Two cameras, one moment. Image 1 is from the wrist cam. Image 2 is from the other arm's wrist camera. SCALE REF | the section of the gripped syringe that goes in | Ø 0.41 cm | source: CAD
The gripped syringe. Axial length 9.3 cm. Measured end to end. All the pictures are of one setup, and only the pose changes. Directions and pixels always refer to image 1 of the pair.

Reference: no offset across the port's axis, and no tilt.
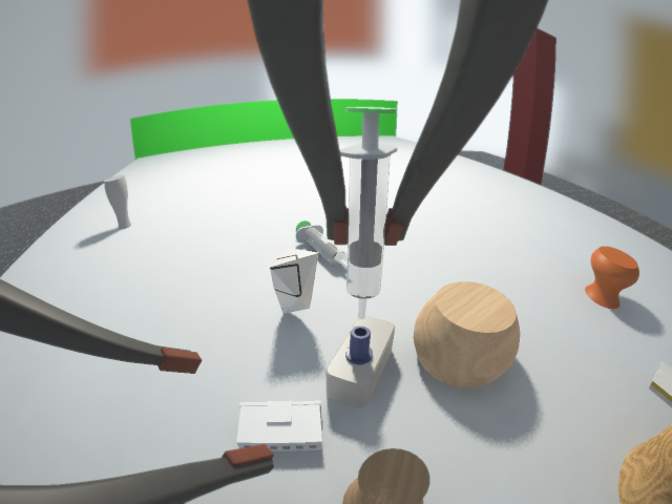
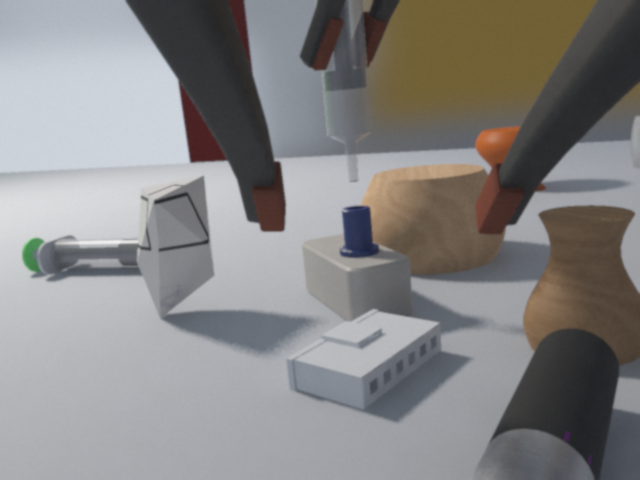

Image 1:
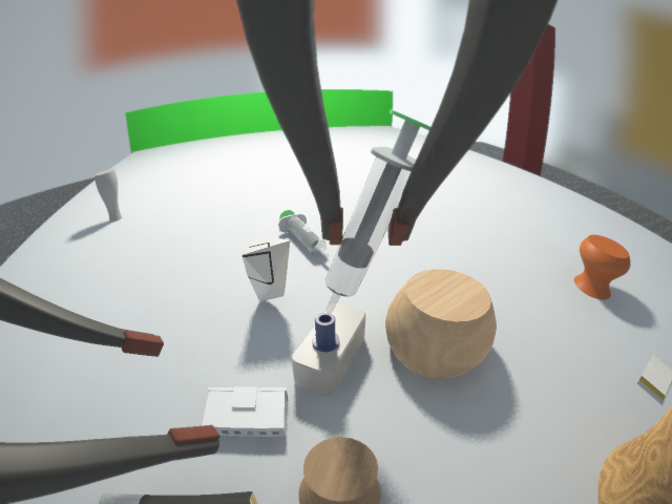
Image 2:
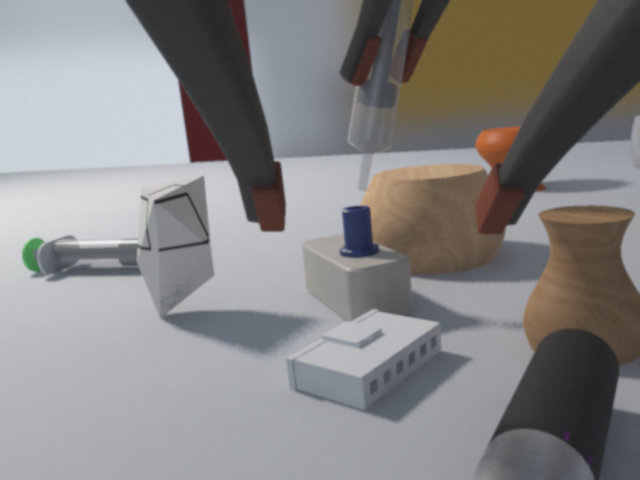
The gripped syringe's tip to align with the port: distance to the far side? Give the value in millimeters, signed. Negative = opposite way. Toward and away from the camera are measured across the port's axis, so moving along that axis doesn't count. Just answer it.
+1.6

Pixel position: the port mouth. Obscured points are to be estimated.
(325, 318)

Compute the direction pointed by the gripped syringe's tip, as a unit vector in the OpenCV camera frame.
[-0.34, 0.82, 0.47]
